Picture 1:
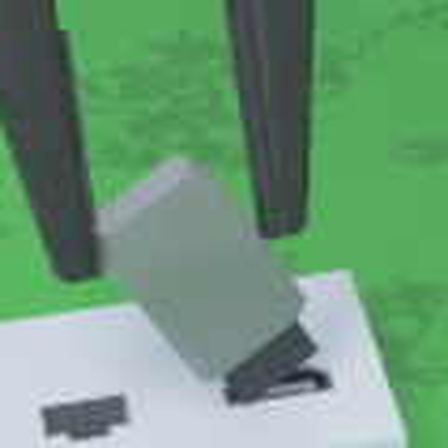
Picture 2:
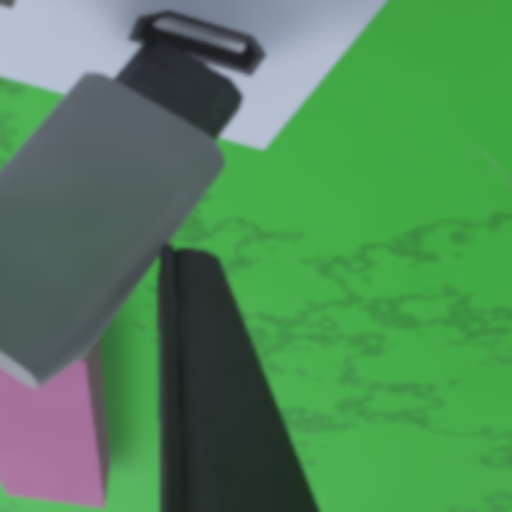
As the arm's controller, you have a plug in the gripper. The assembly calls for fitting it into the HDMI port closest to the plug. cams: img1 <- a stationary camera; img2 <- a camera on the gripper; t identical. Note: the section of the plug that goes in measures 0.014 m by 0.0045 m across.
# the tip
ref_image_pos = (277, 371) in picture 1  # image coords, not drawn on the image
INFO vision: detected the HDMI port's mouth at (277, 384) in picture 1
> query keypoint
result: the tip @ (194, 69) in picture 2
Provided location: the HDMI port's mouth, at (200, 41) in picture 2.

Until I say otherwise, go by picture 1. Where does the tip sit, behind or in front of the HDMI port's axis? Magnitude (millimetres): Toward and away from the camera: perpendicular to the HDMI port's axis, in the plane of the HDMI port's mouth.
in front, 1 mm

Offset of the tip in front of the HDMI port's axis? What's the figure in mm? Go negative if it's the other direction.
+1

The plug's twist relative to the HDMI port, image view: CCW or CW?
CCW

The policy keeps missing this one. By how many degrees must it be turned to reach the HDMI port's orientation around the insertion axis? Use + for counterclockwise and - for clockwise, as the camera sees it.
-13°

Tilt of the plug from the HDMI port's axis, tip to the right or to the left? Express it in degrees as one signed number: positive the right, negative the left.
+24

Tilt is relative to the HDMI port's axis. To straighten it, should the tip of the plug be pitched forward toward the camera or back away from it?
The tip should be pitched forward toward the camera.

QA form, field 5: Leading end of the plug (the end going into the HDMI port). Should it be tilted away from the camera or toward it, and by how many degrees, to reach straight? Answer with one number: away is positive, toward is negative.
-13°

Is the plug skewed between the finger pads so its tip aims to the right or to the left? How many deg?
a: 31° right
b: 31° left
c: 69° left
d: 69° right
a
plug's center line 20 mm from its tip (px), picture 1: (216, 291)
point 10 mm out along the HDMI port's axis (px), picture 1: (273, 329)
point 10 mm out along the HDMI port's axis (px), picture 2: (193, 107)
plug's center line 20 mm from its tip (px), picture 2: (100, 186)
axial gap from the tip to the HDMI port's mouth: 3 mm
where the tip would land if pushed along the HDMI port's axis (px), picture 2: (196, 48)
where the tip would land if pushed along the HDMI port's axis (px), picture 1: (279, 390)
